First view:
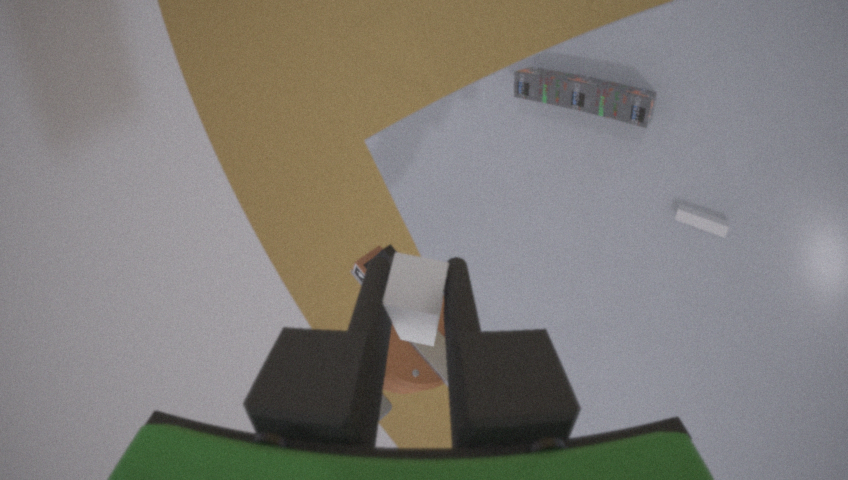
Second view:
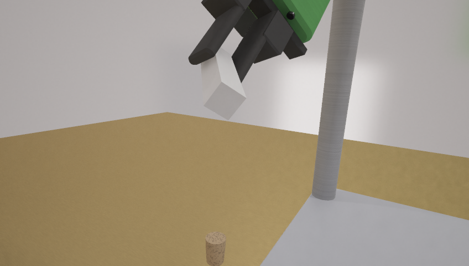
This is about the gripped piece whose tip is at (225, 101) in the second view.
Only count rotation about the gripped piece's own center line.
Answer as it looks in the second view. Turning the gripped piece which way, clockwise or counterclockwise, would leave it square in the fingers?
clockwise
